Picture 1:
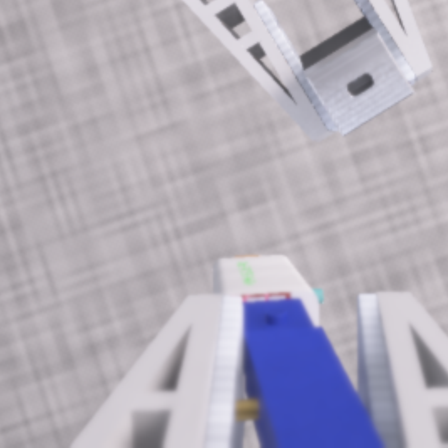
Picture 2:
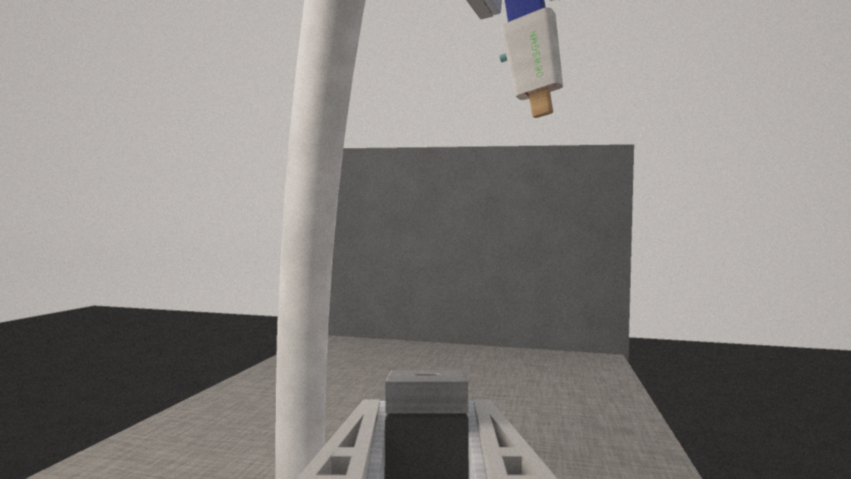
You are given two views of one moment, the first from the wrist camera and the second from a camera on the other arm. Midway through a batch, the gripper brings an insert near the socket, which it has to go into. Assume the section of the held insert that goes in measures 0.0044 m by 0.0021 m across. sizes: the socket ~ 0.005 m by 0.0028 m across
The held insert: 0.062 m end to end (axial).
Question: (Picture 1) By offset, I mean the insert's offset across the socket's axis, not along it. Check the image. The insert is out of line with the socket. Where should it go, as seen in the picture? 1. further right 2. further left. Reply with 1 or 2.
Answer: 1
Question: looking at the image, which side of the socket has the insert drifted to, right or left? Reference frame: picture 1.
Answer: left
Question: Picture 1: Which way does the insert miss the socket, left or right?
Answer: left
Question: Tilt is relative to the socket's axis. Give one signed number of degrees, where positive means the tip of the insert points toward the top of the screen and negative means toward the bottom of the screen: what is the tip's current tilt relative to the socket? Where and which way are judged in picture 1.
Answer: -4
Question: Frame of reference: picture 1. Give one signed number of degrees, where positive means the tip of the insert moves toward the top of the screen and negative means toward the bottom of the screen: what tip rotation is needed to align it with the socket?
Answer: 4
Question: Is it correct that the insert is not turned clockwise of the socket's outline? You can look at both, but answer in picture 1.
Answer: No
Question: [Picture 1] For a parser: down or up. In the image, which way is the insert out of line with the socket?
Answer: down
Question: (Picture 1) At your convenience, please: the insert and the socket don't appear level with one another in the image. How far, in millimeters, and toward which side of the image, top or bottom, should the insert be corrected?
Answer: Toward the top, 13.2 mm
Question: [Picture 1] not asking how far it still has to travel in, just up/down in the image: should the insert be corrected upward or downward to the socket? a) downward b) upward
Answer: b
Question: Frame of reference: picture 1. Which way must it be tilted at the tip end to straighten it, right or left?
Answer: right
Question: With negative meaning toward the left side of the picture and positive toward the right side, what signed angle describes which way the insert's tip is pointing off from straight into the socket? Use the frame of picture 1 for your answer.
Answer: -6°
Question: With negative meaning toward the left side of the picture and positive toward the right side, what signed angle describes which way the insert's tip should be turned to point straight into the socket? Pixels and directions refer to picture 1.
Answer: +6°
